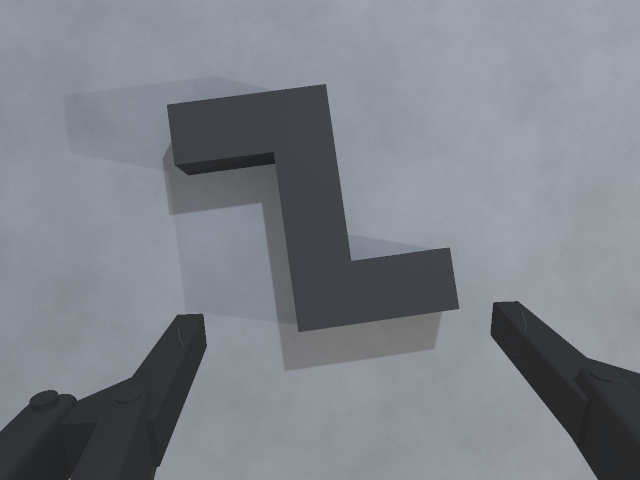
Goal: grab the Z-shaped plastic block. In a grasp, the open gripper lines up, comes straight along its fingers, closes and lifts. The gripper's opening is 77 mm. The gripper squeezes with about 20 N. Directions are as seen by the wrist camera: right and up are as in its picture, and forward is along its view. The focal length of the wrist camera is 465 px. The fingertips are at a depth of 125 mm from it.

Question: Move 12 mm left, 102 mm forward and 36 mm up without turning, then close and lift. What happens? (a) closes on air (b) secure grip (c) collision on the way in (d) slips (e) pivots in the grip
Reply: b
